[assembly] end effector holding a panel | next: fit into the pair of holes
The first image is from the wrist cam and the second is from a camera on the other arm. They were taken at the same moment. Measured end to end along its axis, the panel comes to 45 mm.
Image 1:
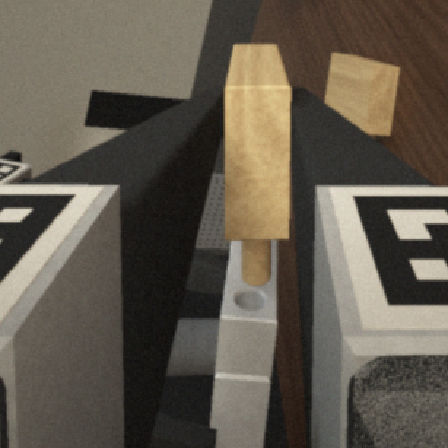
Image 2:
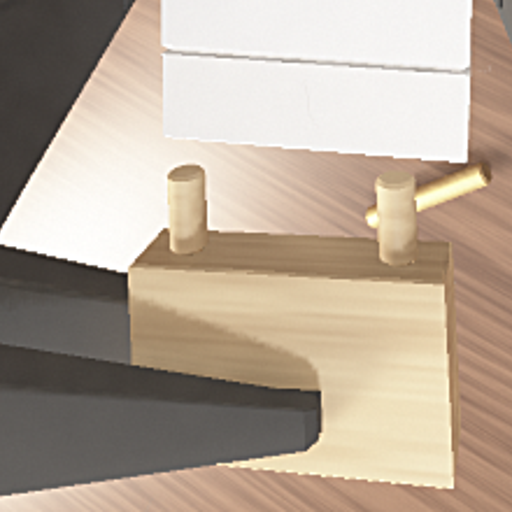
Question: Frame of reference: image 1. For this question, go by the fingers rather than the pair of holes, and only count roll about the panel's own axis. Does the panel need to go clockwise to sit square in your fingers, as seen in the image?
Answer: Yes
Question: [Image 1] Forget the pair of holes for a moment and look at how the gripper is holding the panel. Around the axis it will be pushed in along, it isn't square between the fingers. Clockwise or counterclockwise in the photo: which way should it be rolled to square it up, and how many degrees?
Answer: clockwise, 2.7 degrees
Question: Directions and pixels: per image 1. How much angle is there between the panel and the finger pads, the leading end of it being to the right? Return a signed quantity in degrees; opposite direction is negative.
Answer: 0.0
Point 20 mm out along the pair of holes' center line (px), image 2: (318, 246)
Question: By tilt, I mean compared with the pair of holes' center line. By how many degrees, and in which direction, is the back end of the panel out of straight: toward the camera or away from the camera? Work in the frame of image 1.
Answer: 4.2°, away from the camera
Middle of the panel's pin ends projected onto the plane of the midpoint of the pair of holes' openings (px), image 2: (288, 130)
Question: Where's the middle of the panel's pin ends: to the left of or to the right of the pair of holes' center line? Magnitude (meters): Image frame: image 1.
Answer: 0.0000 m
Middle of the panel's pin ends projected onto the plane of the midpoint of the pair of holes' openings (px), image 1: (252, 262)
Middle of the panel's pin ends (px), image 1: (255, 235)
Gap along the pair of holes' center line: 0.0076 m
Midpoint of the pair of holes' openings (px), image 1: (254, 250)
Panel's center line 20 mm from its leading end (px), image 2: (293, 293)
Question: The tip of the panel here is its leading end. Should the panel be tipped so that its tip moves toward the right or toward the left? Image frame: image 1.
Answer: Its tip should move toward the left.
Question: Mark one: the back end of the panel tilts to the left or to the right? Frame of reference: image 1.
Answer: left
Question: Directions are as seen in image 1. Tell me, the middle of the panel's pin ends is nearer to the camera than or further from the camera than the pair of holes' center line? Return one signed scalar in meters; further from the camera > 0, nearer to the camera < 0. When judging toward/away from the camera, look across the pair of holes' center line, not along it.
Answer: -0.0053
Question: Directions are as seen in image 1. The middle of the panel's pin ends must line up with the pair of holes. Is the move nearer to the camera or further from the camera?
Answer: Further
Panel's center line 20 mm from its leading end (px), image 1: (256, 159)
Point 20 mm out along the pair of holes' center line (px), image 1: (261, 180)
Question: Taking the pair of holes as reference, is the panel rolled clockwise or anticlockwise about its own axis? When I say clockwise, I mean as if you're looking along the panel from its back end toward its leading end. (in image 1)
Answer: Anticlockwise
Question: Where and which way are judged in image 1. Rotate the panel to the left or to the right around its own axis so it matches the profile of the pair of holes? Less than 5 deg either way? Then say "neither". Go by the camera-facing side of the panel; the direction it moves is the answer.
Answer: neither
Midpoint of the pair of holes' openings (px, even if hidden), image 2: (319, 132)
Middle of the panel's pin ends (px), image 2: (288, 173)
